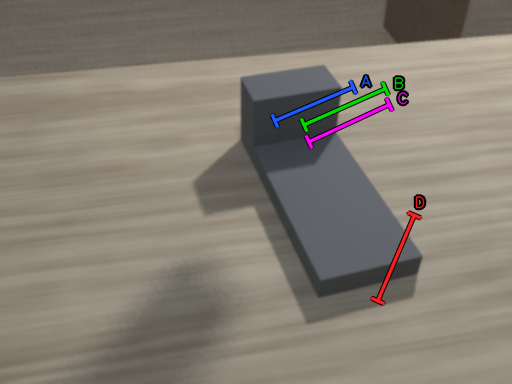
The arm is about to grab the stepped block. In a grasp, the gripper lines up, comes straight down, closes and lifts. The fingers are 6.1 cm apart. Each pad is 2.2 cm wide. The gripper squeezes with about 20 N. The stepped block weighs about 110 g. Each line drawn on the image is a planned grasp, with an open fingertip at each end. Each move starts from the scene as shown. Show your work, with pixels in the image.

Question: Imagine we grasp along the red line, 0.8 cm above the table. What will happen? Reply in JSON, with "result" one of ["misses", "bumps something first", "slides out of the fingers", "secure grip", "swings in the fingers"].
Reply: Open fingertips: (377, 300) and (414, 215)
Way in: clear.
The fingers overlap it by 0.5 cm from their tips.
They meet a corner or a slope.
That's too steep for friction to hold.
Answer: {"result": "slides out of the fingers"}

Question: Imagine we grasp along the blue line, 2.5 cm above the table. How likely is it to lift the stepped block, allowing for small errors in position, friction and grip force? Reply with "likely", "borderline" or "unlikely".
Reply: Open fingertips: (274, 120) and (353, 87)
Way in: a finger hits the stepped block at (263, 84).
Answer: unlikely
